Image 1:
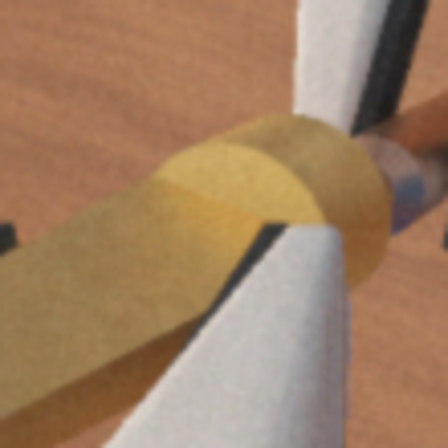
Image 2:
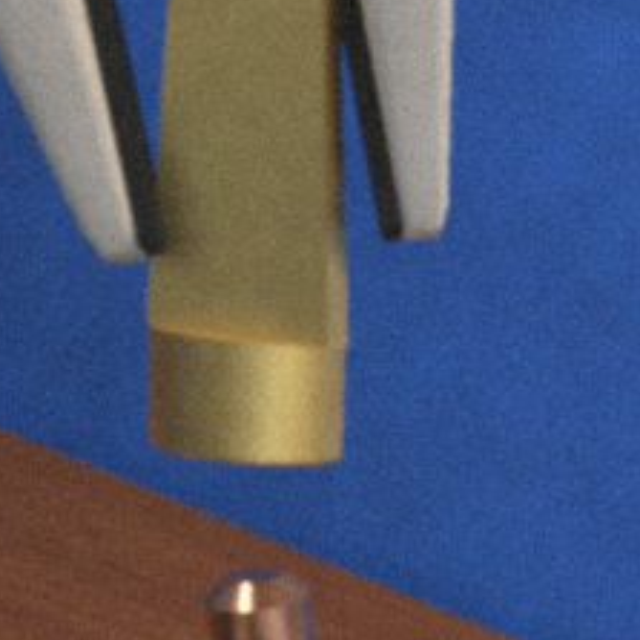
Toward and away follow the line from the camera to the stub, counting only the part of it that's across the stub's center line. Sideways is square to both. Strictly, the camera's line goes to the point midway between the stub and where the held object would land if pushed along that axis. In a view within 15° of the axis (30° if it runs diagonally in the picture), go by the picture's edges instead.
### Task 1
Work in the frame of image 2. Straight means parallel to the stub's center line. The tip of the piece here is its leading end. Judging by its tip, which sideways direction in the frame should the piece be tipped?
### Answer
Right

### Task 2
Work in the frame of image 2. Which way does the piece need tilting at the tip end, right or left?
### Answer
Right

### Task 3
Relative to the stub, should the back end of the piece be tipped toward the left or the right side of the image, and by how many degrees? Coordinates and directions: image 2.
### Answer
Toward the left side, 9 degrees

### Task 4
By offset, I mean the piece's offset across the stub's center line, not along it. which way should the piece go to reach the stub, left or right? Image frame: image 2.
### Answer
left

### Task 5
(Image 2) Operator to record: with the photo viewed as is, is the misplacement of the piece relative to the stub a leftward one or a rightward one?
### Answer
Rightward

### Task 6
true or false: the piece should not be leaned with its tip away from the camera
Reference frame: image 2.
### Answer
false

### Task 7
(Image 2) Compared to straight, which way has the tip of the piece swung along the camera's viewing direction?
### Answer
Toward the camera

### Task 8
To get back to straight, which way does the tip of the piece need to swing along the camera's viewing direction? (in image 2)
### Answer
Away from the camera

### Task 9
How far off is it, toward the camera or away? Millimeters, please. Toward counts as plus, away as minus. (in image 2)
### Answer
+1.1 mm

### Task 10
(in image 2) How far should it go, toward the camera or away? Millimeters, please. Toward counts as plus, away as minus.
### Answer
-1.1 mm
